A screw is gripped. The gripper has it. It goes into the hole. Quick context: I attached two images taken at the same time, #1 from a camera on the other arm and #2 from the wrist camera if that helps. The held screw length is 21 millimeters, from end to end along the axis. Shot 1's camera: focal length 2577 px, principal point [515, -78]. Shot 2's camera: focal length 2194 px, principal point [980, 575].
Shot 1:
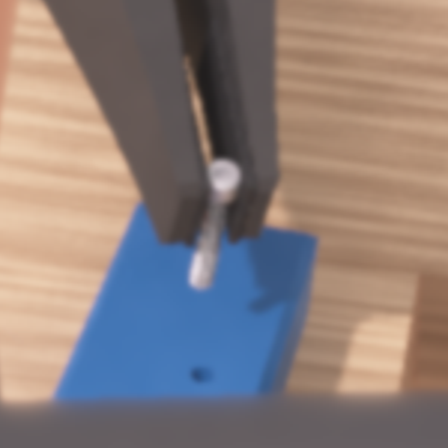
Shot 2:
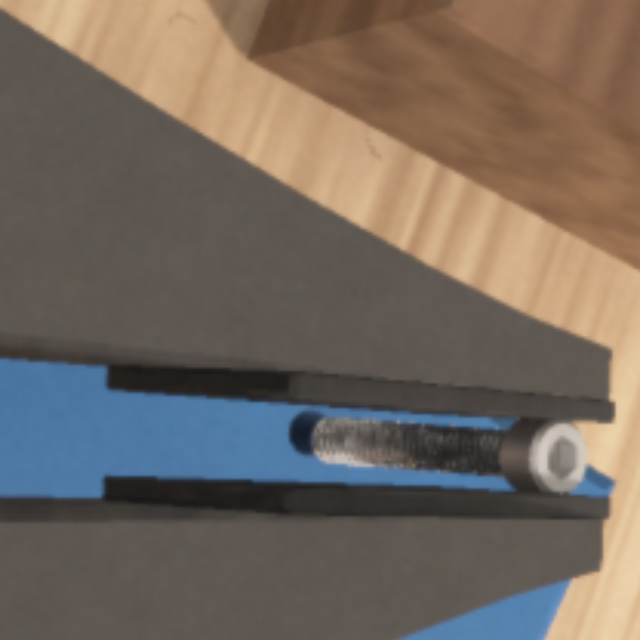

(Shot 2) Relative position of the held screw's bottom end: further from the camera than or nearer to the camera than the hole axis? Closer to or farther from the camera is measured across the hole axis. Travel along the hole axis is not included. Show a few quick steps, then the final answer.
Shot 2: leading end at [329, 439], hole at [310, 433]
Shot 1: leading end at [201, 280], hole at [202, 374]
Let g be the gap along the axis, d the offset away from shot 2's camera, and s the offset downward in shot 2
s ≈ 0.4 mm
In shot 2 it looks 1.1 mm out along the axis: 0.42 g + 0.91 d = 1.1
In shot 1 it looks 11.9 mm out along the axis: 0.78 g - 0.59 d - 0.19 s = 11.9
Solving: g = 12.1 mm, d = -4.4 mm
So: nearer

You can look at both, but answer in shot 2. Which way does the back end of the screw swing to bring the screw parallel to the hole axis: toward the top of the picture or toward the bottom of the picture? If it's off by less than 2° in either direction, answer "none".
none

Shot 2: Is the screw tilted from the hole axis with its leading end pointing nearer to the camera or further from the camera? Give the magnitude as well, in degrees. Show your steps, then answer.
If it were straight, the screw would be seen about 25° from end-on
It's seen about 39° from end-on
Its back end leans 39 - 25 = 14° further from the camera, so its leading end points nearer to the camera
So: 14° nearer
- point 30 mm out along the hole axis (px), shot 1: [226, 185]
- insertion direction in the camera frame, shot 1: [-0.15, 0.87, 0.46]
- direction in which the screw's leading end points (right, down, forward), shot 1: [-0.21, 0.73, 0.65]
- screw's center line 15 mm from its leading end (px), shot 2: [492, 452]
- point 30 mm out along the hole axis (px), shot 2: [533, 443]
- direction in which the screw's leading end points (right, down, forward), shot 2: [-0.82, -0.09, 0.56]
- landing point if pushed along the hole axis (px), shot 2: [250, 435]
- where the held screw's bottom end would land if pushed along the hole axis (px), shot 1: [192, 354]
